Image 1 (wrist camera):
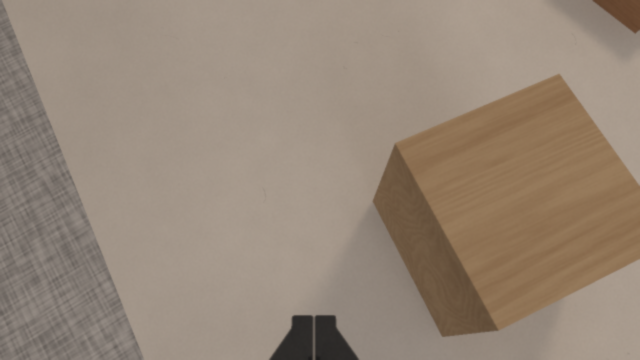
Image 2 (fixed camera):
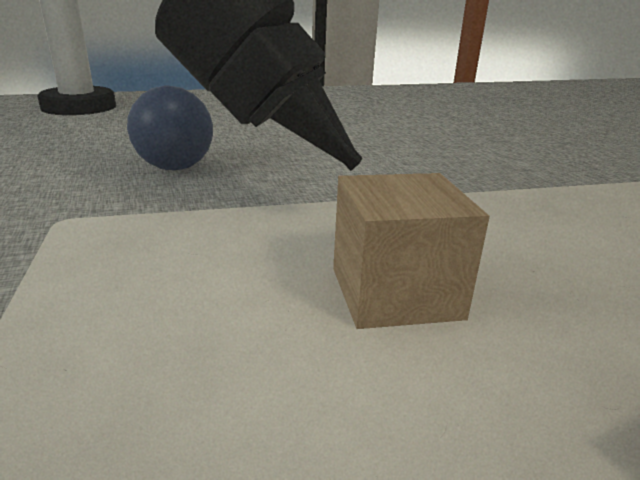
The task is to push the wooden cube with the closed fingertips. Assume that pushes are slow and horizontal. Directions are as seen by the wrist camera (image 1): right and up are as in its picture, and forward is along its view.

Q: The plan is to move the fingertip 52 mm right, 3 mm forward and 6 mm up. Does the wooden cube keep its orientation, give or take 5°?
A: No.
